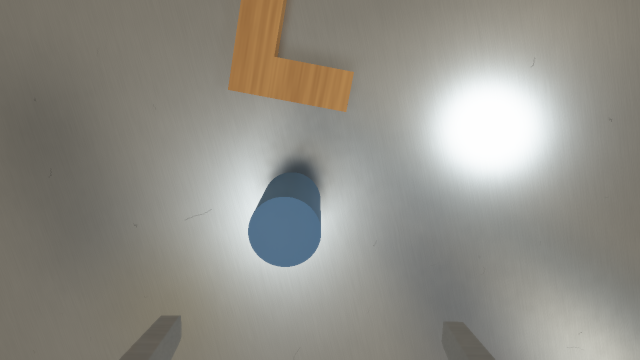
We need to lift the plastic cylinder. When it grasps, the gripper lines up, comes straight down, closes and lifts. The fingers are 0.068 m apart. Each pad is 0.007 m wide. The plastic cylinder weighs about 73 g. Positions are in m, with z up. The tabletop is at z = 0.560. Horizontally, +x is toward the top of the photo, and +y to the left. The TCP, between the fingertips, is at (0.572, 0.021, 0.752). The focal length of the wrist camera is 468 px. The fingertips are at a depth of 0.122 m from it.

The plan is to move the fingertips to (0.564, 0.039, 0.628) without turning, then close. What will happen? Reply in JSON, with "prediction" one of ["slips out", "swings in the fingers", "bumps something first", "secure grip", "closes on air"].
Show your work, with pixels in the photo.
Open fingertips: (215, 221) and (344, 224)
Their height above the table: 0.068 m
Way in: clear.
The fingers overlap it by 0.003 m from their tips.
Width at the pads: 0.037 m
Once gripped, the pads press on it head-on.
Weight: about 73 g
Center of mass: (288, 214), 0.004 m horizontally from the middle of where it's gripped
The pads can hold that.
Answer: {"prediction": "secure grip"}

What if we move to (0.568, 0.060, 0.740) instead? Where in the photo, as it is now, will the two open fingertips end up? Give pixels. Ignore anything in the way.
(56, 316) and (293, 321)

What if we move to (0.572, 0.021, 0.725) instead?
(206, 282) and (419, 287)

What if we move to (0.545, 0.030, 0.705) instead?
(195, 328) and (380, 332)

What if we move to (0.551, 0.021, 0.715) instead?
(215, 325) and (411, 330)

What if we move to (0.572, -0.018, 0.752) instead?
(330, 325) and (591, 331)

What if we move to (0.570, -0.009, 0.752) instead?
(295, 332) and (555, 338)
